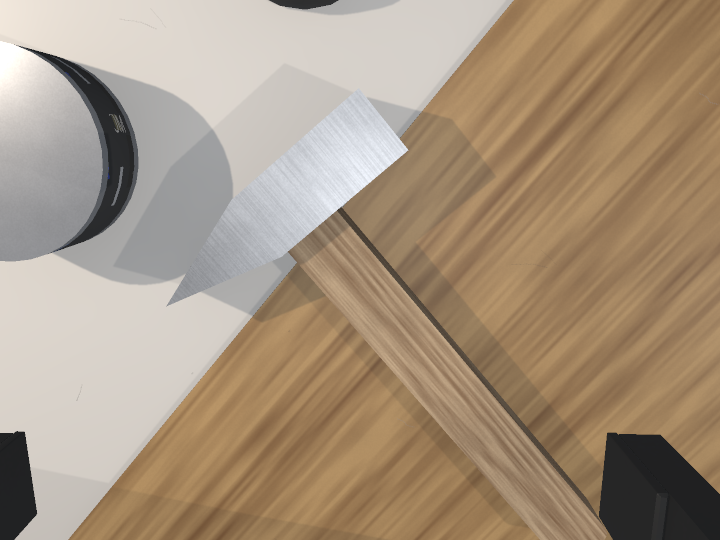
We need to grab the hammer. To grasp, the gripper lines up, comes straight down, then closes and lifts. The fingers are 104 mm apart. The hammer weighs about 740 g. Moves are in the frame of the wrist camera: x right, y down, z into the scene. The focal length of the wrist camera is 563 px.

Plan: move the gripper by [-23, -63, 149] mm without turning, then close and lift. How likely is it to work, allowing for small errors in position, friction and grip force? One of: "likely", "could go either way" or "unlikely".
could go either way
